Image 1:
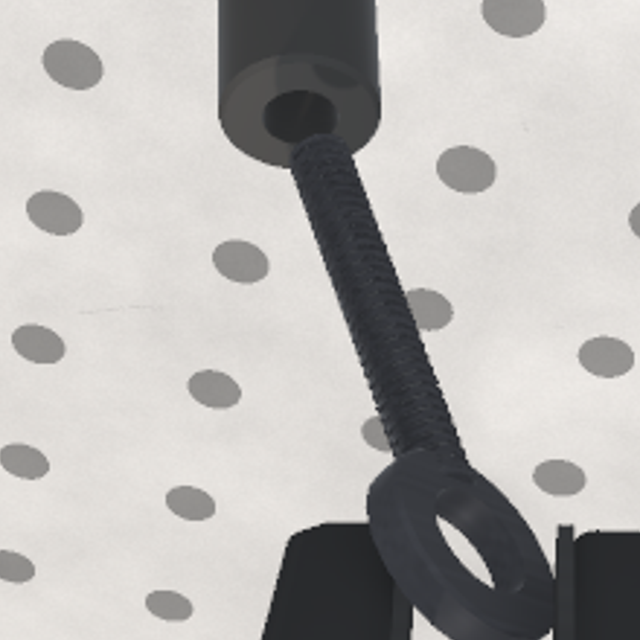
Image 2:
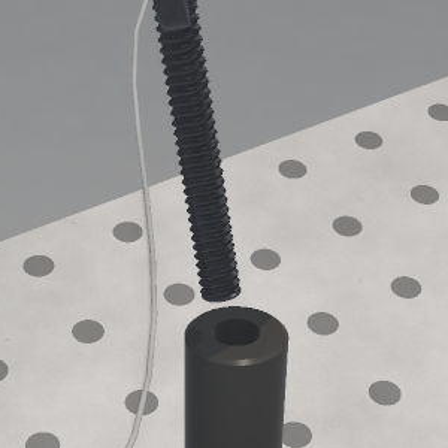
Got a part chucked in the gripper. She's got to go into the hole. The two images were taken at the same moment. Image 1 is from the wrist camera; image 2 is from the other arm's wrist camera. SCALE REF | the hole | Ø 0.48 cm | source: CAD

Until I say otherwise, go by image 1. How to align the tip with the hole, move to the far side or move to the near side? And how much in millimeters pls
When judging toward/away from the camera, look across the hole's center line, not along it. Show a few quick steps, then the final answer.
Image 1: tip at (318, 154), hole at (300, 117)
Image 2: tip at (221, 295), hole at (236, 332)
Let g be the gap along the axis, d the offset away from image 1's camera, and s the offset to the right in image 1
s ≈ 1.0 mm
In image 1 it looks 2.2 mm out along the axis: 0.72 g + 0.69 d = 2.2
In image 2 it looks -1.5 mm across the axis (right is positive): 0.71 d - 0.7 s = -1.5
Solving: g = 4.1 mm, d = -1.1 mm
=> far side, 1.1 mm
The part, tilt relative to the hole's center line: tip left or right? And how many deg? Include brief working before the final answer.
Tip at (318, 154)
30 mm back along its center line: (461, 541)
If it were straight, that would be at (332, 558)
The difference has a component of 129.9 px right
At about 18.07 px/mm, that's 129.9 / 18.07 = 7.2 mm
Its tail end leans asin(7.2 / 30) = 14° that way, so its tip points left
=> left, 14°
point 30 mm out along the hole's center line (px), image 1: (312, 508)
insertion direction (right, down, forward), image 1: [-0.06, -0.84, 0.53]
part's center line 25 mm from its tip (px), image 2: (177, 20)
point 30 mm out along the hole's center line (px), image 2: (245, 21)
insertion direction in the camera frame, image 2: [-0.01, 0.74, 0.68]
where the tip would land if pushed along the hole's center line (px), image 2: (220, 332)
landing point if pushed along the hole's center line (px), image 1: (316, 104)
